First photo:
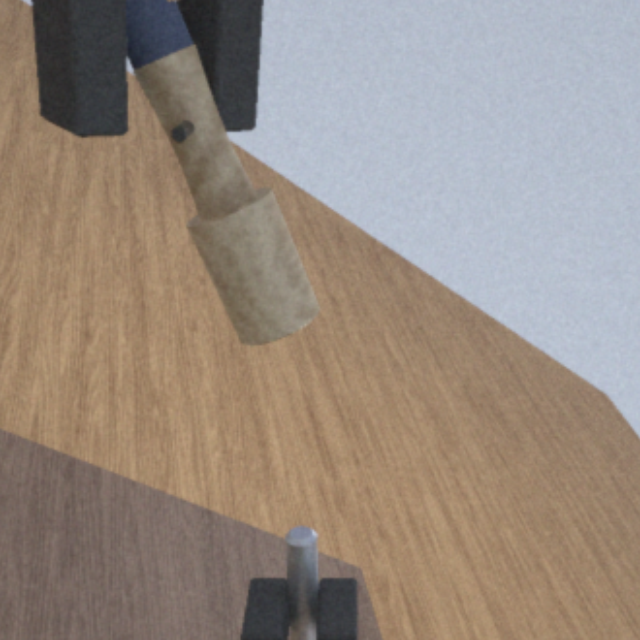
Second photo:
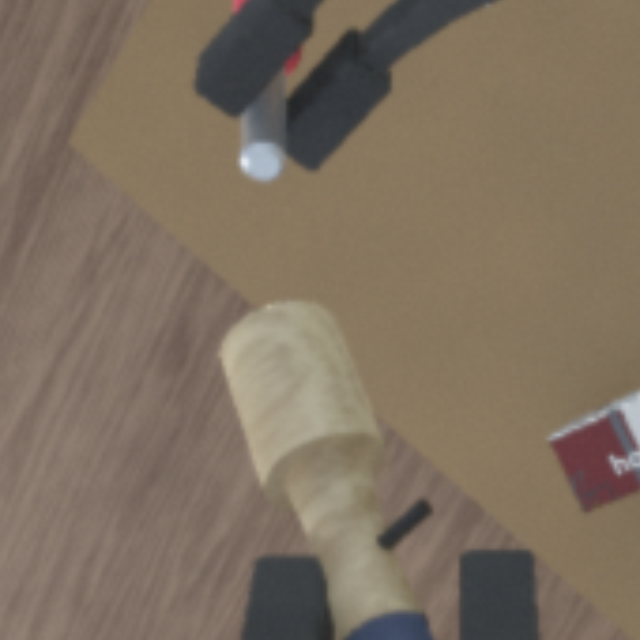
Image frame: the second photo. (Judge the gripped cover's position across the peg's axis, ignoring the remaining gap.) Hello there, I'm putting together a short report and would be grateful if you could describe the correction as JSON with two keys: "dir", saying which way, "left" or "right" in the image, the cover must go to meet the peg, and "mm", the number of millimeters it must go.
{"dir": "left", "mm": 1.9}
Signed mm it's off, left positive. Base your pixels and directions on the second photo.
-1.9 mm
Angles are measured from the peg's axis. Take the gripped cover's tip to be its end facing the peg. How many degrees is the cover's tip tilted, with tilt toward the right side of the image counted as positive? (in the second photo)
-15°
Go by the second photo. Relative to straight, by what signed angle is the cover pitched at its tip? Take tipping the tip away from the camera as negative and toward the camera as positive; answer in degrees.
+14°
